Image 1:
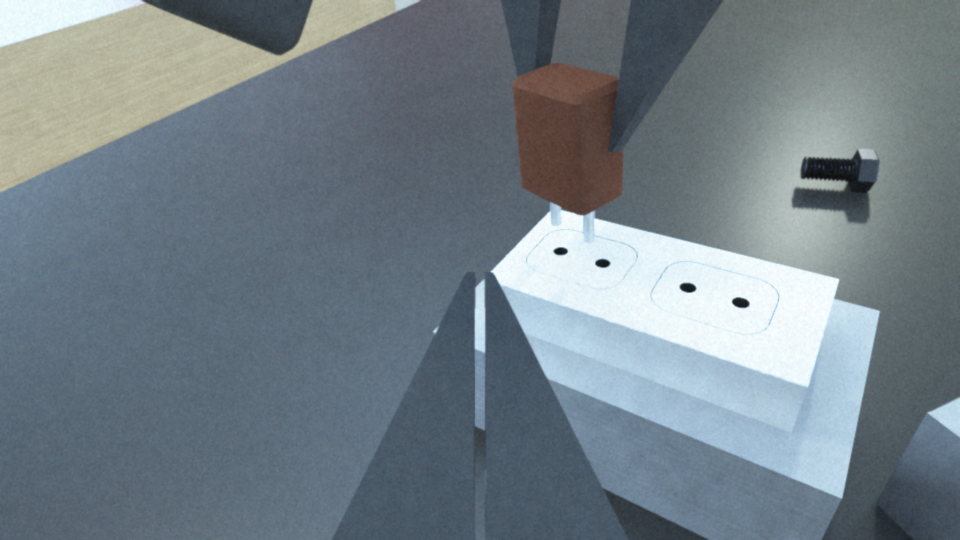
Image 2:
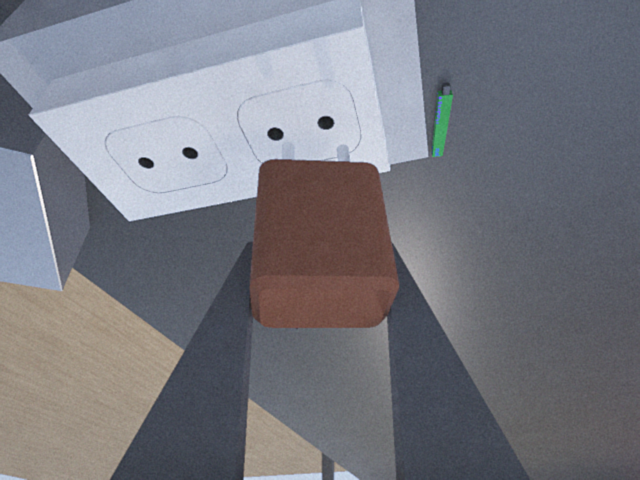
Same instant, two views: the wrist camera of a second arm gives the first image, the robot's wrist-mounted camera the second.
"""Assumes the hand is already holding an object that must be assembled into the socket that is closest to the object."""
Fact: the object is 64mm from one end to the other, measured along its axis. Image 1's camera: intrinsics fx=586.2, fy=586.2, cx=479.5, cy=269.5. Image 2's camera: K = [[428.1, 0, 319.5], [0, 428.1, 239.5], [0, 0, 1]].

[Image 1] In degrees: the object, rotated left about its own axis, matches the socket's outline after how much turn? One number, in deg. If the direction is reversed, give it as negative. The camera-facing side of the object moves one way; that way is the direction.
-19
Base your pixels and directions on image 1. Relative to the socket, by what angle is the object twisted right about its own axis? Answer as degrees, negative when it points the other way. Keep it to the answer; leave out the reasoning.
-19
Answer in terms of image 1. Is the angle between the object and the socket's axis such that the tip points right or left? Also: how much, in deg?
Right, 2°
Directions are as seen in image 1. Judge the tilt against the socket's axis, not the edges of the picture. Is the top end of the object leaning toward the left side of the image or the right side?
Left side
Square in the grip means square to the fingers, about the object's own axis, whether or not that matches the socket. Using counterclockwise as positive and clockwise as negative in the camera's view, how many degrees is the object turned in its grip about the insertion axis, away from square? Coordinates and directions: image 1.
-4°
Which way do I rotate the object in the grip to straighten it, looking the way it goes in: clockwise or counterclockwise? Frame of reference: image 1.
counterclockwise
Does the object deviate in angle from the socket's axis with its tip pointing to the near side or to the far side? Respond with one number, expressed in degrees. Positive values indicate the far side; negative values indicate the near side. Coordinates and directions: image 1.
-1
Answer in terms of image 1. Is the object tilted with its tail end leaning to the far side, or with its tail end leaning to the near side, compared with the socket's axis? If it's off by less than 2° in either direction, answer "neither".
neither
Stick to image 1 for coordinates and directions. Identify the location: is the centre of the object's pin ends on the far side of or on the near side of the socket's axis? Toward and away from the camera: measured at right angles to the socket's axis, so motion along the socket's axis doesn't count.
Far side
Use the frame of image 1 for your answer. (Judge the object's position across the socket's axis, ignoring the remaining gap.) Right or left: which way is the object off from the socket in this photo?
It's off to the left.
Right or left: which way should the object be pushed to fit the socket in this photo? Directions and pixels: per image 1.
It should be pushed to the right.
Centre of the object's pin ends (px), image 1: (572, 232)
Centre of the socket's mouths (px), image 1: (581, 257)
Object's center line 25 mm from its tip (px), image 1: (570, 178)
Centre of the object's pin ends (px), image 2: (315, 147)
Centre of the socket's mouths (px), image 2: (300, 128)
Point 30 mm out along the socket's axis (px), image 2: (297, 187)
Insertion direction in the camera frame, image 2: [0.00, -0.79, 0.62]
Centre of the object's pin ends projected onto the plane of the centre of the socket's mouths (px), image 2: (315, 130)
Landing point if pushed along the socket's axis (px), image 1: (572, 251)
